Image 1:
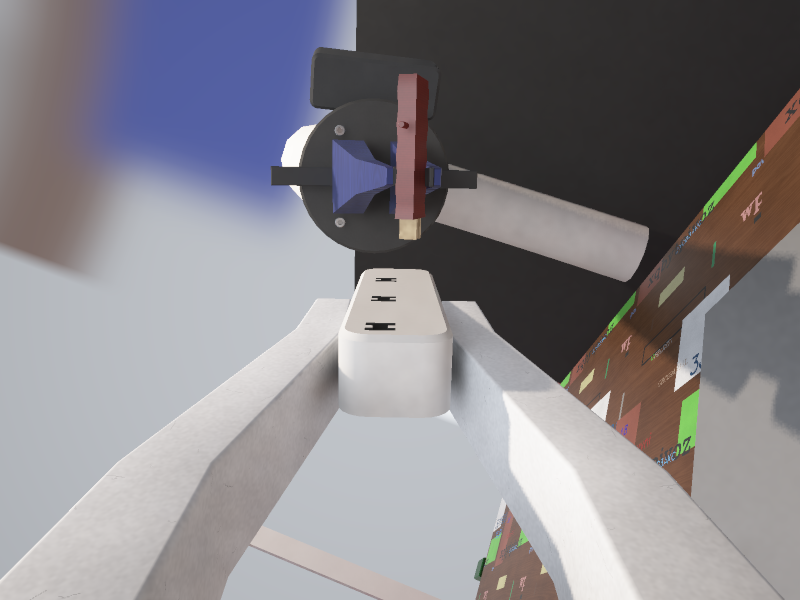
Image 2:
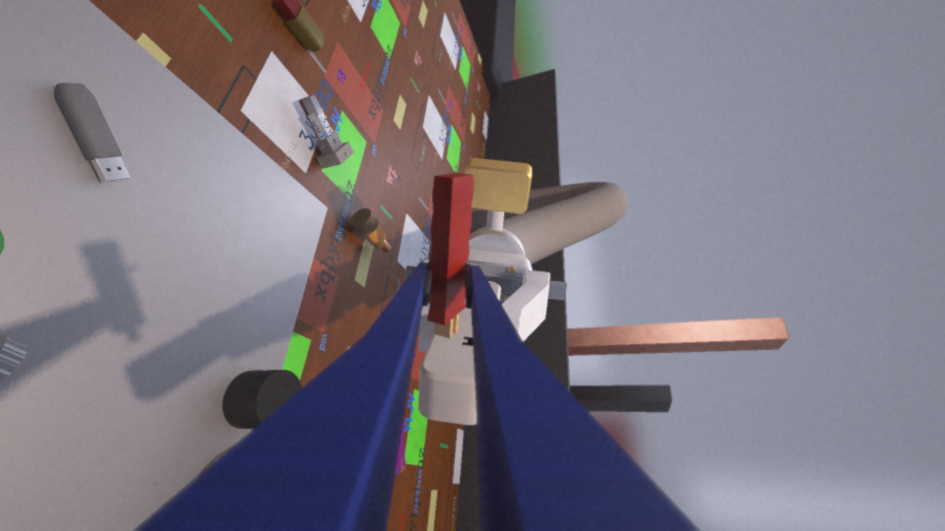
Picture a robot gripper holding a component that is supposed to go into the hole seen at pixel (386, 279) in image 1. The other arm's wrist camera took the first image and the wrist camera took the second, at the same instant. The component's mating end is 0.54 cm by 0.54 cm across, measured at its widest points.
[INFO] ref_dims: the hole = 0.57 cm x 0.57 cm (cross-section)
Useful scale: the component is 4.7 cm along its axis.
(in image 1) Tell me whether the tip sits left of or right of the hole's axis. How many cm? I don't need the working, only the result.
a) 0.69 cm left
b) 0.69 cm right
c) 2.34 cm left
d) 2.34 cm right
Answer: b
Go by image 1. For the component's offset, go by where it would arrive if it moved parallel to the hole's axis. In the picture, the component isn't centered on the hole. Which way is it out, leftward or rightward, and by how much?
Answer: Rightward, 6.9 mm
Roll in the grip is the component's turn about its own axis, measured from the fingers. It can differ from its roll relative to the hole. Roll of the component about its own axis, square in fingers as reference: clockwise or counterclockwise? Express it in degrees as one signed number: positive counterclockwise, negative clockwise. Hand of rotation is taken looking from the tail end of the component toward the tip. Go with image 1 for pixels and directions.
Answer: -26
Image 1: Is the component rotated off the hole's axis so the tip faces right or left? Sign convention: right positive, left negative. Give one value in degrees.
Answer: 0
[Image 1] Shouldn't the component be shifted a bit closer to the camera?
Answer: Yes
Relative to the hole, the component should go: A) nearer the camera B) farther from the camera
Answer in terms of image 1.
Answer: A
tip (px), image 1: (410, 238)
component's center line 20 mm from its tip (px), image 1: (411, 172)
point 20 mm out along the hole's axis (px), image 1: (387, 209)
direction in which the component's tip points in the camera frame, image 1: [-0.02, 0.98, 0.21]
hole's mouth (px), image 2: (471, 341)
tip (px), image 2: (445, 332)
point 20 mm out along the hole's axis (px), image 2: (475, 288)
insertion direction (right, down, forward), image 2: [-0.07, 0.94, 0.32]
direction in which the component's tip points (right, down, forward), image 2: [-0.07, 0.94, 0.32]
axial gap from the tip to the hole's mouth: 1.05 cm
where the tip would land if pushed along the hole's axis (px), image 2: (444, 362)
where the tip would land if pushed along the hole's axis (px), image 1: (409, 272)
